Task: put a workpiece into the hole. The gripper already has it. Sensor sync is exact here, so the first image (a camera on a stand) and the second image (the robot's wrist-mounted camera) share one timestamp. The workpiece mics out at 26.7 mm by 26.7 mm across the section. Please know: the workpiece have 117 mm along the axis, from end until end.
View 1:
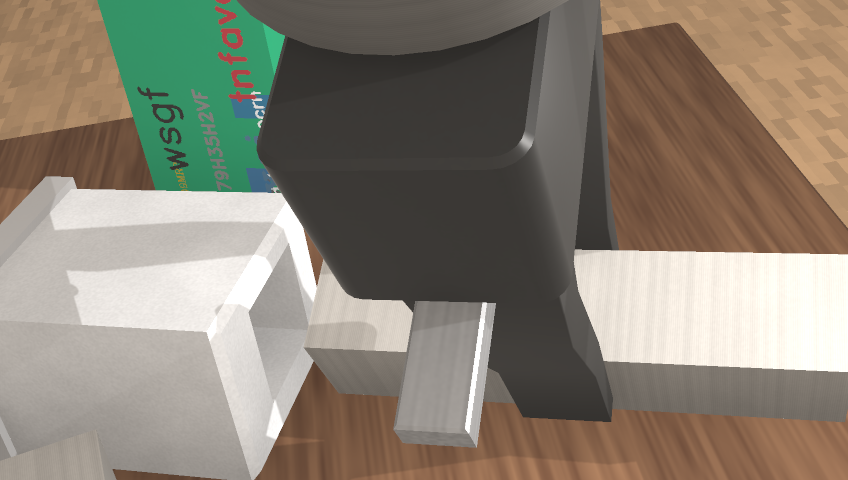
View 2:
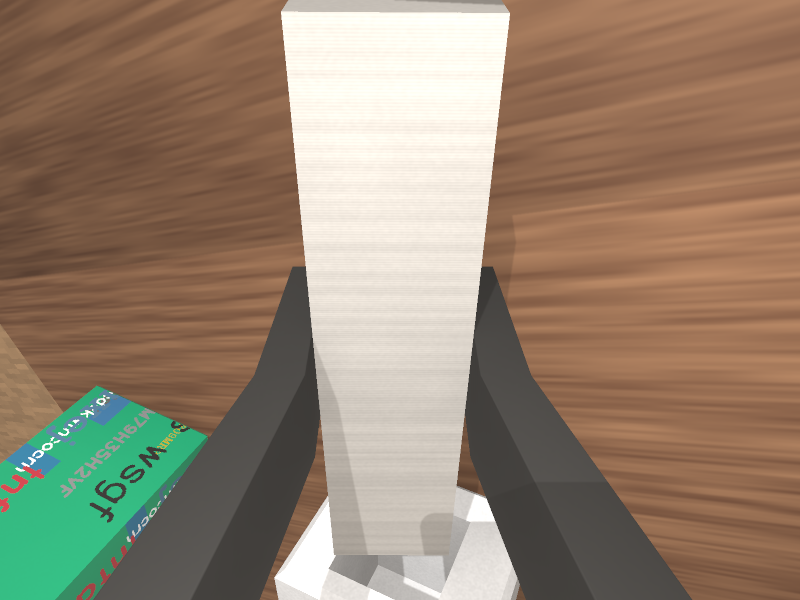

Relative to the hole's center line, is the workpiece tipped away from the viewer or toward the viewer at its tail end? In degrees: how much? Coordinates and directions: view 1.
1° toward
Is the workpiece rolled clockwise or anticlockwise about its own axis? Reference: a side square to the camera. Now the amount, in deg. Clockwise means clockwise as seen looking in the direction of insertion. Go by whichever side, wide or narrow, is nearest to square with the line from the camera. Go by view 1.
25° clockwise
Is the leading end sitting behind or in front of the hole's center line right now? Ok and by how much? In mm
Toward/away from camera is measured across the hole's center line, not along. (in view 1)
4.5 mm behind
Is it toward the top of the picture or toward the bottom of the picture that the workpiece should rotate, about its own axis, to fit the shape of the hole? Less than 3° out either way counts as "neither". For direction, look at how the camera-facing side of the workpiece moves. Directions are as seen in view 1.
Up
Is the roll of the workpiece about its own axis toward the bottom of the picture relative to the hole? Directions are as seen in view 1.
Yes
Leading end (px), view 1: (332, 320)
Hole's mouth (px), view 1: (281, 321)
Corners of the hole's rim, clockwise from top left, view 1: (288, 242), (309, 330), (273, 403), (248, 312)
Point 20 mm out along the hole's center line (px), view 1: (360, 326)
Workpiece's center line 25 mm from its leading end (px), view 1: (432, 324)
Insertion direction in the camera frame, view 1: [-0.96, -0.03, 0.27]
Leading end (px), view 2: (391, 504)
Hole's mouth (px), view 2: (401, 544)
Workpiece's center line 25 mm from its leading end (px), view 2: (391, 439)
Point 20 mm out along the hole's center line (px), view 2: (403, 496)
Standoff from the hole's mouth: 11.4 mm
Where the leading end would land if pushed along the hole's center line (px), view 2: (391, 531)
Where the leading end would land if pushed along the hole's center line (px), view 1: (288, 318)
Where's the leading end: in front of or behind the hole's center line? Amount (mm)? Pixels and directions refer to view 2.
3.6 mm behind
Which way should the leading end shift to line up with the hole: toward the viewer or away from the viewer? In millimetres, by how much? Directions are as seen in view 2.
3.6 mm toward
